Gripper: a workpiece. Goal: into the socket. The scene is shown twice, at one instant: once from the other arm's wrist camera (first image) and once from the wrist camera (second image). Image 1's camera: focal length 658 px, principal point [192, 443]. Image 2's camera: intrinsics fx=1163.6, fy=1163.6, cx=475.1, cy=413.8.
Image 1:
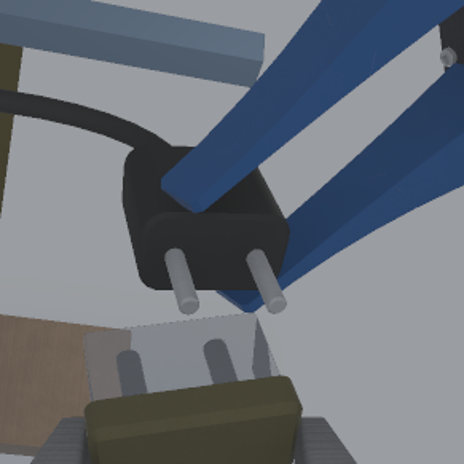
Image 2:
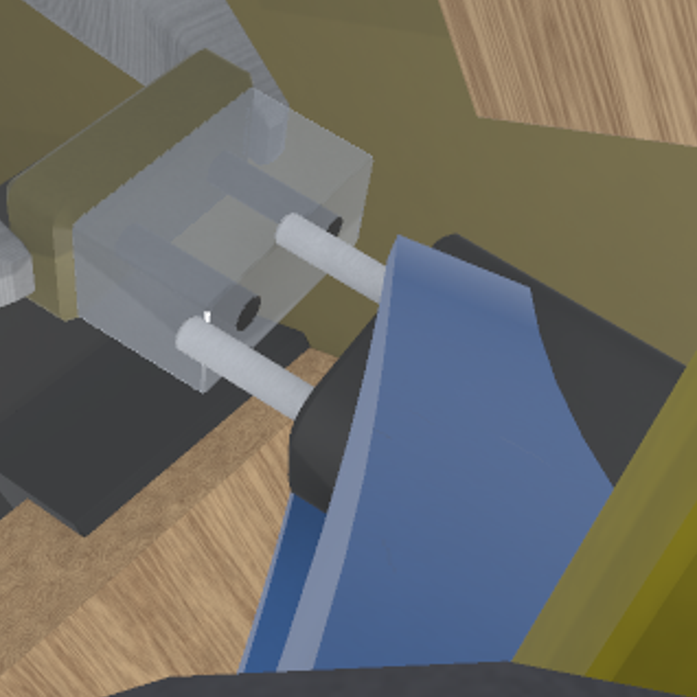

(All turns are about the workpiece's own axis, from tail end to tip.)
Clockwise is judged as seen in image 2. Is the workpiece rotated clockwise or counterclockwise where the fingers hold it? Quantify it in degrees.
Counterclockwise, 32 degrees
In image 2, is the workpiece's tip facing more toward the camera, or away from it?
Away
